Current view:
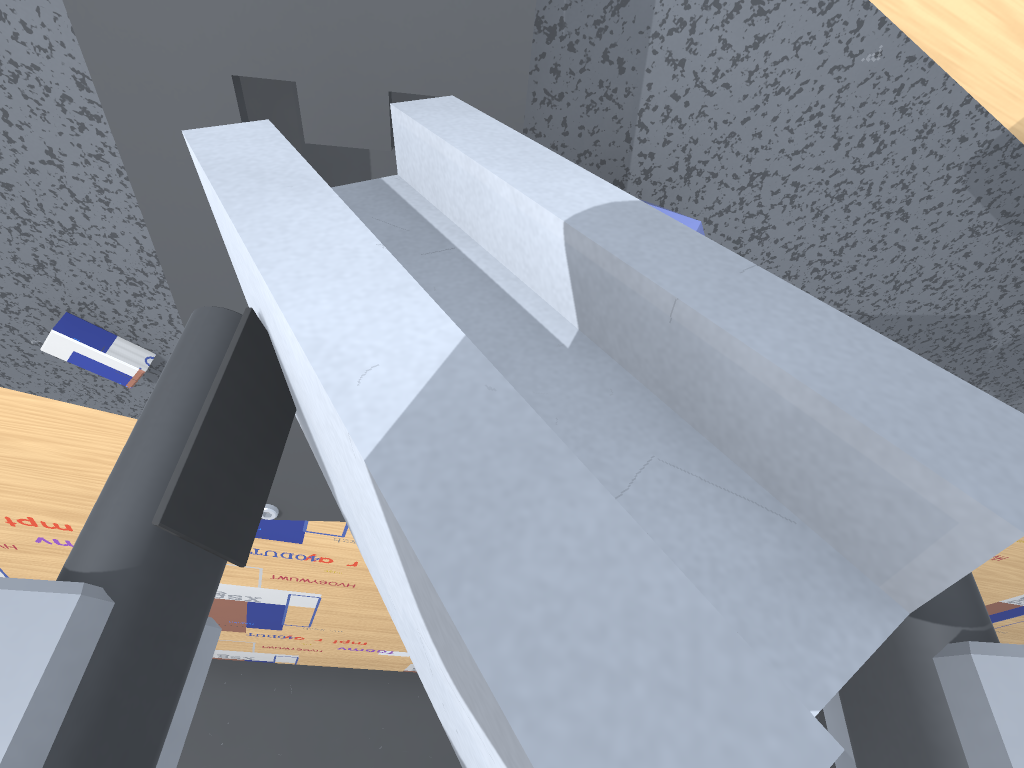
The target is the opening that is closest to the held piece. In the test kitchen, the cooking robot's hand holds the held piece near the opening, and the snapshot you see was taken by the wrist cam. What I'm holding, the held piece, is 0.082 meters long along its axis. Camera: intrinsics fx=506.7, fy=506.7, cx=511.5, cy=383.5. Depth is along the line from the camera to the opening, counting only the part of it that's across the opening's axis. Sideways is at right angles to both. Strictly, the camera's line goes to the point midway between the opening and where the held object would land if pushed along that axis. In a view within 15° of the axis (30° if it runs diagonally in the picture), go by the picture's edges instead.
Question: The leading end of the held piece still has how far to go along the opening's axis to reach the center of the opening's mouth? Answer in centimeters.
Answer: 2.53 cm
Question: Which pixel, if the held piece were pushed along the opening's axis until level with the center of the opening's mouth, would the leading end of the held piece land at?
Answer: [380, 184]
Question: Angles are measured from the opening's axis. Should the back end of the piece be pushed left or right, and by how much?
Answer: Left, 28°
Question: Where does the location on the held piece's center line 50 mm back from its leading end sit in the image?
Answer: [526, 434]
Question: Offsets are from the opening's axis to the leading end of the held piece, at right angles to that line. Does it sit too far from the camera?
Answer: No.
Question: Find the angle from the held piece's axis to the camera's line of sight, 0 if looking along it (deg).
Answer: 32°
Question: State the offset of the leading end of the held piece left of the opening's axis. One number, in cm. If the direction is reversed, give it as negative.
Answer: -0.37
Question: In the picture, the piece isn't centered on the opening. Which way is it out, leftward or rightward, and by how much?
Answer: Rightward, 3.7 mm
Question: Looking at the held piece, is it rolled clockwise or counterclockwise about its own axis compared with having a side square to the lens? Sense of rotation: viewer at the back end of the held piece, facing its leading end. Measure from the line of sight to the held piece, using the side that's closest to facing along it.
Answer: clockwise
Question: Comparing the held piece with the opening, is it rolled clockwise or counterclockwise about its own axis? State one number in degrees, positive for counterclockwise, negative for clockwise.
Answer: 4
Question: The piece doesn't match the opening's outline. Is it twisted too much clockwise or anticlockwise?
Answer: anticlockwise
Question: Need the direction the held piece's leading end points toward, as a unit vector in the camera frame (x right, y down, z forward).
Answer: [-0.55, -0.60, 0.58]
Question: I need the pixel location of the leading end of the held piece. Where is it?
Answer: [355, 236]
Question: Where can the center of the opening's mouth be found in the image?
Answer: [353, 193]
